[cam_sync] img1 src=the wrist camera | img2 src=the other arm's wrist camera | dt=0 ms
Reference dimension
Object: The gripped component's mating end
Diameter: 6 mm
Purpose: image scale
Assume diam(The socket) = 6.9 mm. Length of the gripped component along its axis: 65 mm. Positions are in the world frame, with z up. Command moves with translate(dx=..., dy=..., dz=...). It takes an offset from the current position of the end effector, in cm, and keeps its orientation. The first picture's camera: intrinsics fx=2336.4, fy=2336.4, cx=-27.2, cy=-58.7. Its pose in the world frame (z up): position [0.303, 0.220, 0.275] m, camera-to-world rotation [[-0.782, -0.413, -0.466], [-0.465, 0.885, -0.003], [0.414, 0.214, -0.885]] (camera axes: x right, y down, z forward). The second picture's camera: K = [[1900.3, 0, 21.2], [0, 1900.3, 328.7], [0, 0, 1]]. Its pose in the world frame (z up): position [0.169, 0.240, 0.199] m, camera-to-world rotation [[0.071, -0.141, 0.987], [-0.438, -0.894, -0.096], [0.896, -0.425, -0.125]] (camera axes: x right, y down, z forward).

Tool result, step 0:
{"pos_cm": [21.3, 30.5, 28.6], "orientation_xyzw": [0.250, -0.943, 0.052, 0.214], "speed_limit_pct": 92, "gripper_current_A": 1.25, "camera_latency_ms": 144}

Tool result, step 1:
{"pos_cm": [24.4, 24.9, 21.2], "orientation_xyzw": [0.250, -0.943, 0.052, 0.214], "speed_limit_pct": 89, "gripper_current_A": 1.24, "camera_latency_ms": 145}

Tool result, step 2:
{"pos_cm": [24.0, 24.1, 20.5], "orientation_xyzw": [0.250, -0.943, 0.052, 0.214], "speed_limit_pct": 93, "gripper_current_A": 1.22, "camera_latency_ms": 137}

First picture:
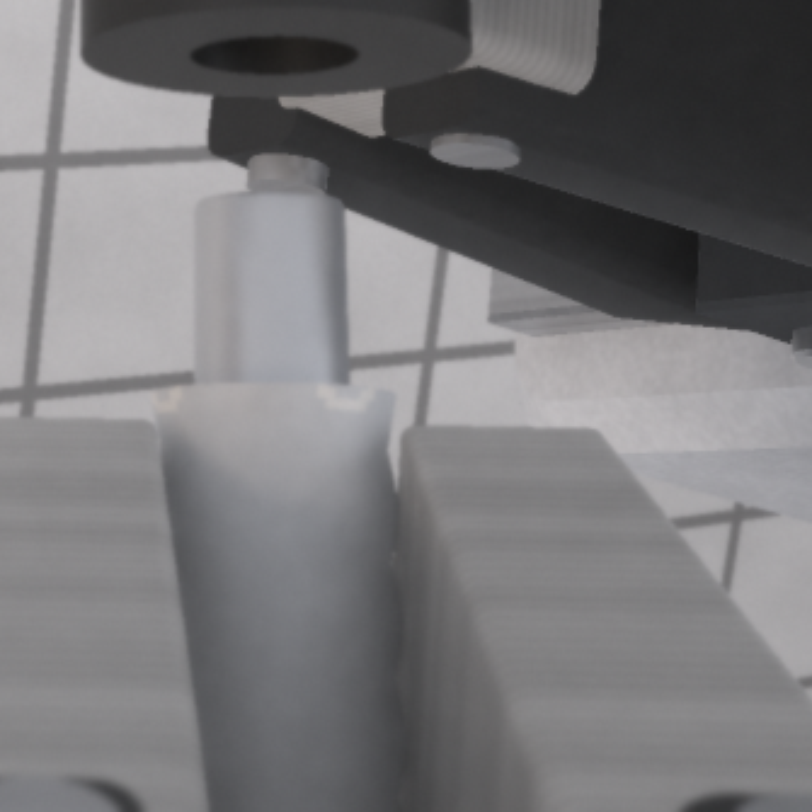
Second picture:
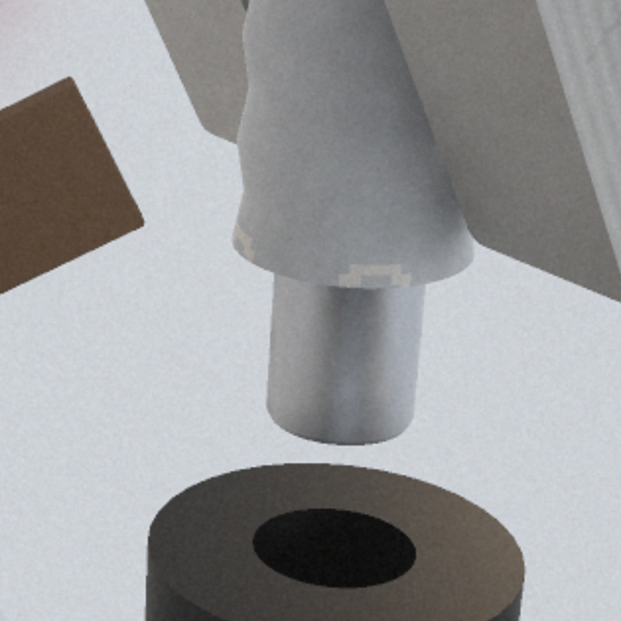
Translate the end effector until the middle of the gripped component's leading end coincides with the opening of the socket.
translate(dx=0.1, dy=-0.5, dz=-0.3)
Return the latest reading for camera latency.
137 ms
